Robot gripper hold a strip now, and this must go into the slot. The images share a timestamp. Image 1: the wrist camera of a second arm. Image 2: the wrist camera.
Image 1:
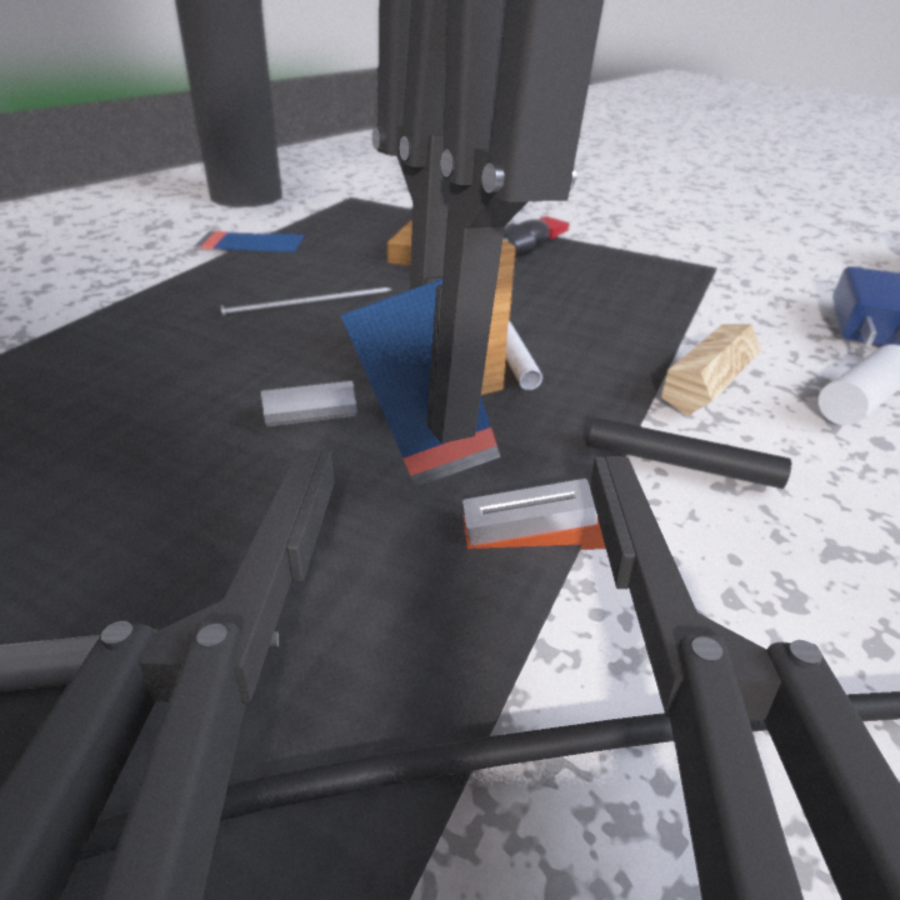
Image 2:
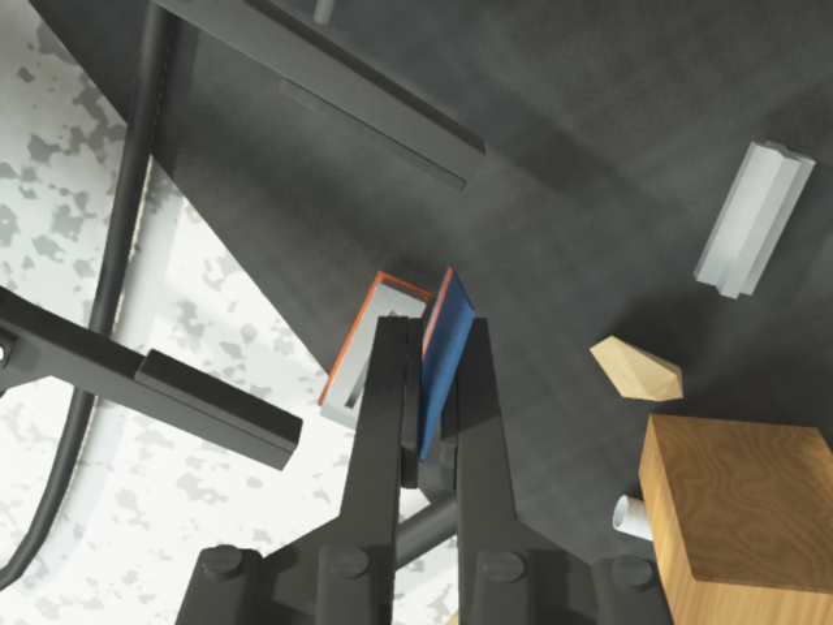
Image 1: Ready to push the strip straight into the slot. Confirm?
No. Swing the strip's rear end 7° to the right, pivoting on its tip. Turn it 6° clockwise, as seen from its rear end. Move the strip 16.9 mm to the right and 6.6 mm nearer to the camera. Then slide it straight in.
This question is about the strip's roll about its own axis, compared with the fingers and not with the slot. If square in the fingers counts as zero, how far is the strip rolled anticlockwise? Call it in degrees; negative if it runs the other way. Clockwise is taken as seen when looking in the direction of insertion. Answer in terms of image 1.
-17
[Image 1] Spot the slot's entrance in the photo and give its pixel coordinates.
(528, 503)
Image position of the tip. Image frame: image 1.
(457, 470)
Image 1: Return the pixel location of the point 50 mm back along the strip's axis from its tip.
(394, 302)
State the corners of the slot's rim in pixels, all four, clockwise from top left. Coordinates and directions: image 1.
(481, 508), (573, 492), (575, 497), (482, 513)
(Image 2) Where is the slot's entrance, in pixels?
(371, 360)
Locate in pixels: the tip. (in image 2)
(432, 320)
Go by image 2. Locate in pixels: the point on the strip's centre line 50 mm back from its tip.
(446, 385)
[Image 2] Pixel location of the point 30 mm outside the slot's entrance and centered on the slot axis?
(358, 417)
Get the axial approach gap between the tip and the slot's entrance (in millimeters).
9.0 mm
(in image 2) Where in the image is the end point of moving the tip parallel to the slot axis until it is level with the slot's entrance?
(433, 307)
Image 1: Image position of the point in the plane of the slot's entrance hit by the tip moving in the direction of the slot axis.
(462, 496)
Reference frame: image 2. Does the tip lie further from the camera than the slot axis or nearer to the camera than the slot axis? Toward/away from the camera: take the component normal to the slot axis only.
nearer
